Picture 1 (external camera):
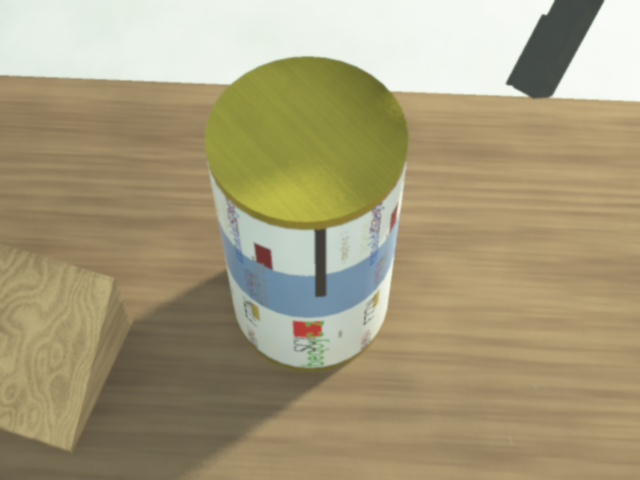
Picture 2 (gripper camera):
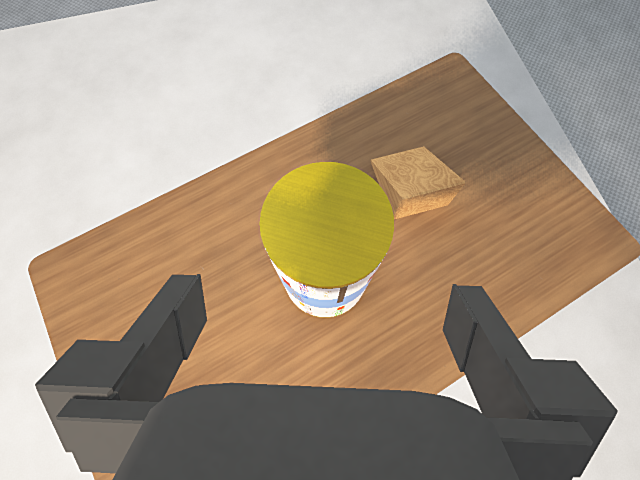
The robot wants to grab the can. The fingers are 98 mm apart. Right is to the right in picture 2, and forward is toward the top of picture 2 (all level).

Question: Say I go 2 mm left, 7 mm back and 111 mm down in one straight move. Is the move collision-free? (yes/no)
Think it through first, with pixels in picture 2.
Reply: Path of the gripper's tip: (324, 302) to (320, 337)
Height above the table: 139 mm to 29 mm
Nothing is in the way.
Answer: yes
